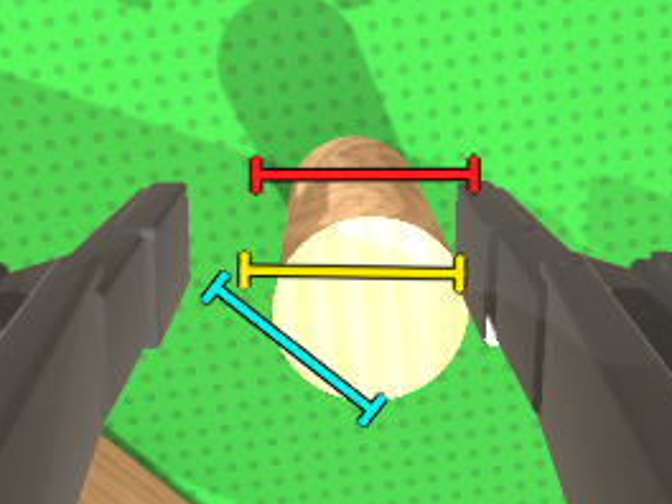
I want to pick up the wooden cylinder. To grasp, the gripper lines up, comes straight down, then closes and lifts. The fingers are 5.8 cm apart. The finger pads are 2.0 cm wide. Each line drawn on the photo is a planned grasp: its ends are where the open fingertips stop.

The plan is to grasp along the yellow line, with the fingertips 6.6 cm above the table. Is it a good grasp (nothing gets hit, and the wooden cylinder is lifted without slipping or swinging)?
Yes
